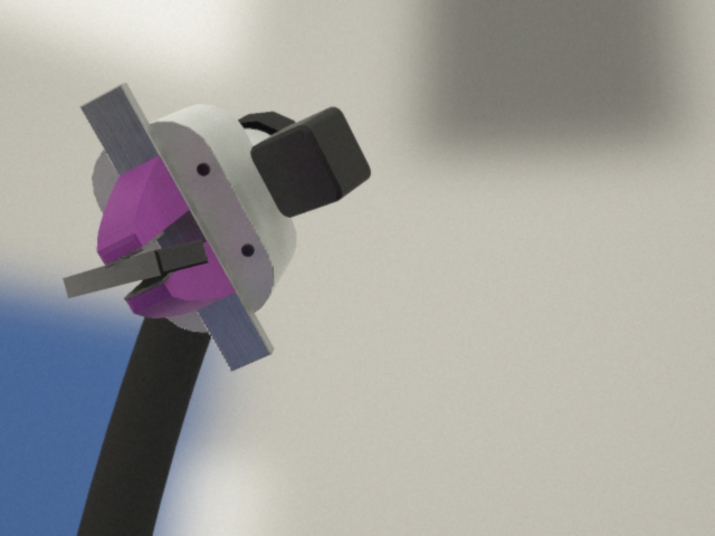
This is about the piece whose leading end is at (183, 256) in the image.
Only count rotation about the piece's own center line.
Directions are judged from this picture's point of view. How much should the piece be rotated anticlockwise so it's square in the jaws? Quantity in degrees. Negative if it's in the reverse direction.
+16.2

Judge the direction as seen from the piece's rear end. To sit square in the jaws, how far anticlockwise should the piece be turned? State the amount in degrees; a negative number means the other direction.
-16.2

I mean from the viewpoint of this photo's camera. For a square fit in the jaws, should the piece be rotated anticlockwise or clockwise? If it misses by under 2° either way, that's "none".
Anticlockwise
